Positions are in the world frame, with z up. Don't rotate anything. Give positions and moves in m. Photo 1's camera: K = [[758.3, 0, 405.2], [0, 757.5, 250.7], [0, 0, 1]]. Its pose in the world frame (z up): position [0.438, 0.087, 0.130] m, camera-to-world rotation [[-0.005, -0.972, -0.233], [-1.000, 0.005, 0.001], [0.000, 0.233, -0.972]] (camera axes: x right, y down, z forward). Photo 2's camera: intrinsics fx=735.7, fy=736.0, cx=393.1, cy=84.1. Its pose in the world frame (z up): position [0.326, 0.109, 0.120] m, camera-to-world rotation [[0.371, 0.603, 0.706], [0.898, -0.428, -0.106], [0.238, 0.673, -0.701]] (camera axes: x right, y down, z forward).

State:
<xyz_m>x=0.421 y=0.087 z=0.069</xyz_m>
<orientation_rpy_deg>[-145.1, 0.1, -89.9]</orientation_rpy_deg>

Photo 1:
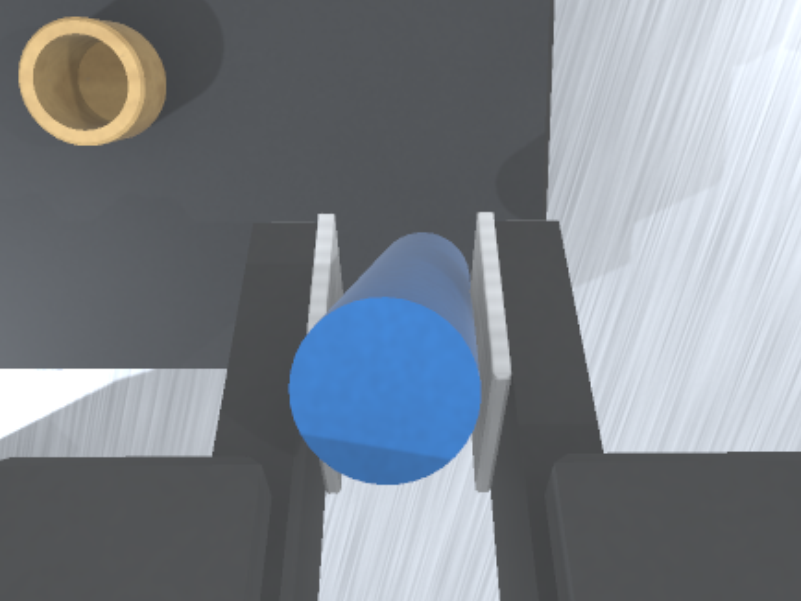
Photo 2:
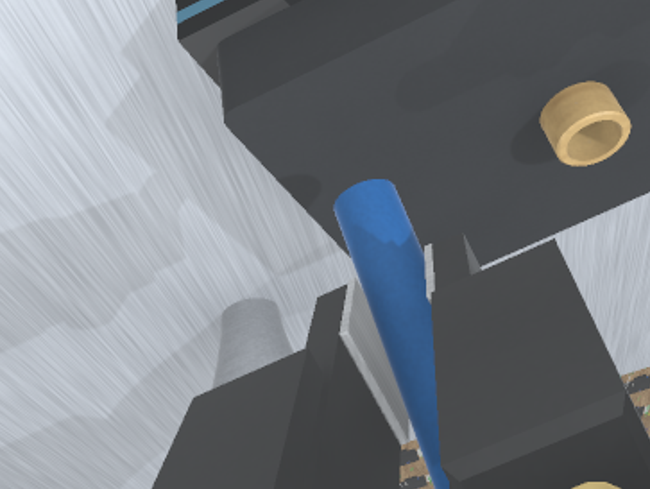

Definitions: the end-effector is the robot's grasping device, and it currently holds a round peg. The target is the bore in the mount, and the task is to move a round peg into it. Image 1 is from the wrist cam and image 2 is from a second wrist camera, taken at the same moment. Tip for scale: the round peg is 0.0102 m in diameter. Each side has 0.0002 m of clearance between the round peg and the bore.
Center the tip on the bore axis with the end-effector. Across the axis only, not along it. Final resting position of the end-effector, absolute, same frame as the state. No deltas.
x=0.442 y=0.125 z=0.069
